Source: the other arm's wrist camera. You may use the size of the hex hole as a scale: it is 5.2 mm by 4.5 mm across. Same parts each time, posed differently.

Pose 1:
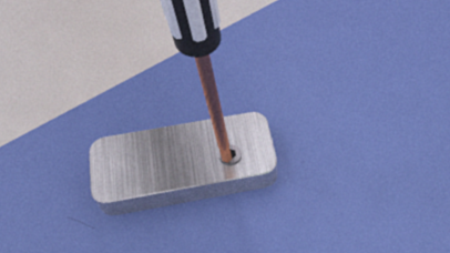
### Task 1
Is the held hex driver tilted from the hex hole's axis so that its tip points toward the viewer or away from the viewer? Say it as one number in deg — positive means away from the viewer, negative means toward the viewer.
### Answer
6
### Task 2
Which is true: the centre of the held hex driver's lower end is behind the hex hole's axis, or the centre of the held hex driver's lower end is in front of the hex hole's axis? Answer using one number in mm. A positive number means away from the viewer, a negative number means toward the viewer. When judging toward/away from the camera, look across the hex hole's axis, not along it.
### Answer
-2.2
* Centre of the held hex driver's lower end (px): (226, 157)
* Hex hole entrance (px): (230, 153)

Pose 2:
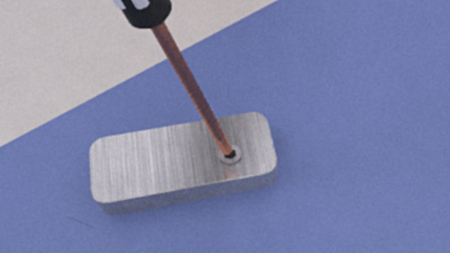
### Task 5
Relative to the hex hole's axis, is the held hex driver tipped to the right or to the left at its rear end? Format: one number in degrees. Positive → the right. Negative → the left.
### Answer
-11
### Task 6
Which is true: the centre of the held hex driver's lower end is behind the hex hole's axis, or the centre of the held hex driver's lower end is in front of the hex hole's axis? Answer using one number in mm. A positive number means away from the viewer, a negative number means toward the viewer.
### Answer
-1.5
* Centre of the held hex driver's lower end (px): (227, 150)
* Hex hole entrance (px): (230, 153)

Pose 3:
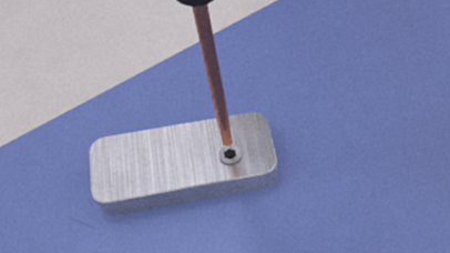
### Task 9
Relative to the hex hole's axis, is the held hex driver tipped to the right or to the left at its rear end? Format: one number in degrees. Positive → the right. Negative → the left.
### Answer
0
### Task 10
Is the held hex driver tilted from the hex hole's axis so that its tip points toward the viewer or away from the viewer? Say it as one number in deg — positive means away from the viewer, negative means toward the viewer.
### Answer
0
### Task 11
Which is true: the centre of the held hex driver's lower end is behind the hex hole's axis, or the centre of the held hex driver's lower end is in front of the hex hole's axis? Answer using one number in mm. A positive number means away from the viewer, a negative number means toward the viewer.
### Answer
0.0
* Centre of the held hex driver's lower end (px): (227, 142)
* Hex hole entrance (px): (230, 153)

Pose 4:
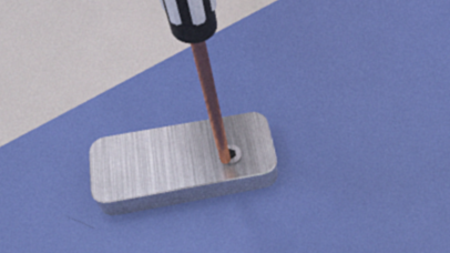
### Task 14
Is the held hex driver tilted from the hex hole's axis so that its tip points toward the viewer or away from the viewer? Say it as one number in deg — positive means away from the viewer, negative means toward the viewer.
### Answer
2
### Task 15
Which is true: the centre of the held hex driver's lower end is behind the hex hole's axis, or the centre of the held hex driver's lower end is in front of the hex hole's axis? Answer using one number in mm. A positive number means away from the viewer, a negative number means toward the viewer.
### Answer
-2.9
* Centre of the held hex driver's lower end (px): (225, 159)
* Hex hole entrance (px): (230, 153)

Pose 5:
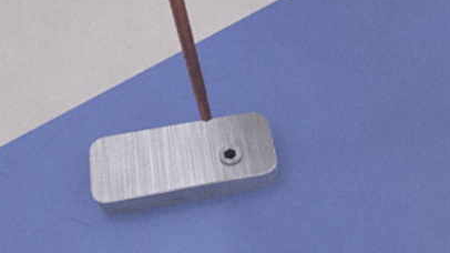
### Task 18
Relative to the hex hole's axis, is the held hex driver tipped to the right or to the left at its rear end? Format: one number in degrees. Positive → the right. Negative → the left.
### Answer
-1
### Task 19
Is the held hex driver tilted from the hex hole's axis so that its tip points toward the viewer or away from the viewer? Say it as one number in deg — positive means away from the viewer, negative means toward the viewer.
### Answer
-8
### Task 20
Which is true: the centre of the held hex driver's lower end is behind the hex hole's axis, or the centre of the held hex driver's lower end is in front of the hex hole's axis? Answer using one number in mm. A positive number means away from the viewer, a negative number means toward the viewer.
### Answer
2.3
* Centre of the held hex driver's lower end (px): (206, 118)
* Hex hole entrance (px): (230, 153)

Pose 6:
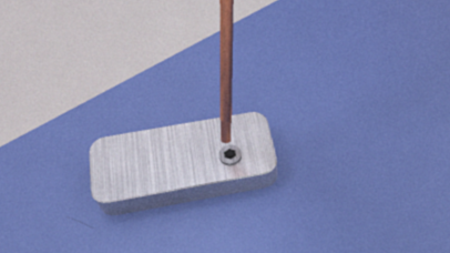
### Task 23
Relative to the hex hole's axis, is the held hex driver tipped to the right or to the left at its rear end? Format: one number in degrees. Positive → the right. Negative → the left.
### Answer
10
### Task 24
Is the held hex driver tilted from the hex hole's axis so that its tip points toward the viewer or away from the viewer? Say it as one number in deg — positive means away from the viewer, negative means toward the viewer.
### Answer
-16
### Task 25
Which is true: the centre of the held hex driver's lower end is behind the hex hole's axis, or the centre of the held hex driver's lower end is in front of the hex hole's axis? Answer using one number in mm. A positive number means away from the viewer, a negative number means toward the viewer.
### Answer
2.1
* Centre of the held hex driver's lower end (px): (225, 140)
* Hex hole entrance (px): (230, 153)
